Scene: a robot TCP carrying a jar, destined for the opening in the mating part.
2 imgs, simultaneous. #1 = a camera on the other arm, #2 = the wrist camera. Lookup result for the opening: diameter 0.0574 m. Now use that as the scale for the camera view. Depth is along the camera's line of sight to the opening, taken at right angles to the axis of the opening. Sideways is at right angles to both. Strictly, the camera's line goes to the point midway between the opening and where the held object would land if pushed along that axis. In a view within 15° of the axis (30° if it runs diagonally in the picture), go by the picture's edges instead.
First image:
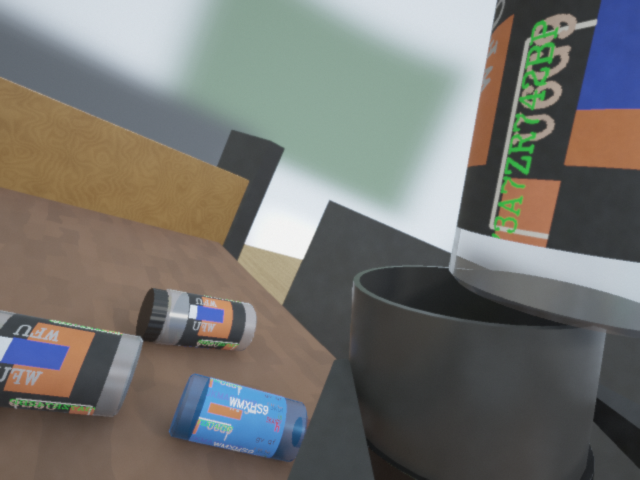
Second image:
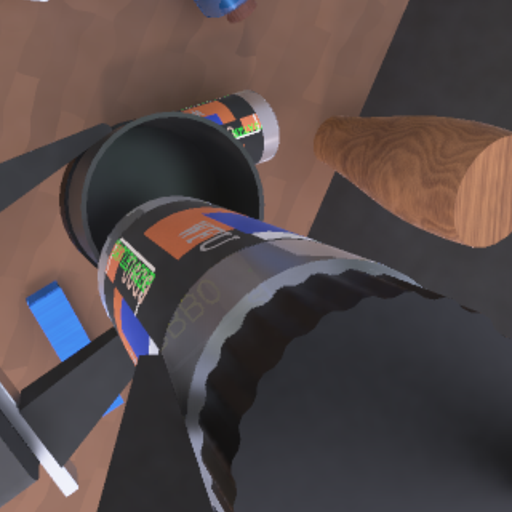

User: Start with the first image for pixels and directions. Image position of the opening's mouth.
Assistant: x=464, y=287
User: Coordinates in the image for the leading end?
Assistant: x=555, y=295
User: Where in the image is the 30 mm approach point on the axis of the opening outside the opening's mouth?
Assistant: x=474, y=176
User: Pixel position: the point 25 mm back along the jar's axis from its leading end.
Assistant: x=581, y=189
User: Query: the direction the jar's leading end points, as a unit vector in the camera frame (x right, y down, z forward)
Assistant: [-0.11, 0.98, 0.17]
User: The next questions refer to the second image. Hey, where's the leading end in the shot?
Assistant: x=172, y=271
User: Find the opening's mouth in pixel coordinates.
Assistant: x=174, y=206
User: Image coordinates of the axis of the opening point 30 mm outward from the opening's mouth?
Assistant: x=209, y=211
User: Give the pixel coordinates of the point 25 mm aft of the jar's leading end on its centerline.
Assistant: x=200, y=295
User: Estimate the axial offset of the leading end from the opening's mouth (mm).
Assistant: 2.0
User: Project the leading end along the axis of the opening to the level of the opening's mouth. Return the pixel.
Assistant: x=170, y=270
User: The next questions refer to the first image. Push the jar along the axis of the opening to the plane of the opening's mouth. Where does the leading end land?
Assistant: x=554, y=304
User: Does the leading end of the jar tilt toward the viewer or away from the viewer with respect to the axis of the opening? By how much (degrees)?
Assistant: 1 degree away
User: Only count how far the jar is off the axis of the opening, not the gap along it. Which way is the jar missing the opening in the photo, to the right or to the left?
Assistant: It's missing it to the right.
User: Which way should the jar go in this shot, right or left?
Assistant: It should go left.
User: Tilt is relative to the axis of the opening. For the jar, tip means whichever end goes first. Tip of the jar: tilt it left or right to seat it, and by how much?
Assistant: Right by 5°
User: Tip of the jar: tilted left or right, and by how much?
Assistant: Left by 5°
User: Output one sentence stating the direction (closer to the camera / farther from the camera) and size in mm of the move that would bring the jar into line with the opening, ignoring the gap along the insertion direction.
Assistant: Move it 3.3 mm farther from the camera.
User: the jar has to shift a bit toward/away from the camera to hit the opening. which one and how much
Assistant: away, 3.3 mm
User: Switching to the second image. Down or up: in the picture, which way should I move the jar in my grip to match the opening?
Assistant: up
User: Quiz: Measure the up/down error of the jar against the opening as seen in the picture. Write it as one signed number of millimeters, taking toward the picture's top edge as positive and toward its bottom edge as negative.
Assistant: -19.8 mm
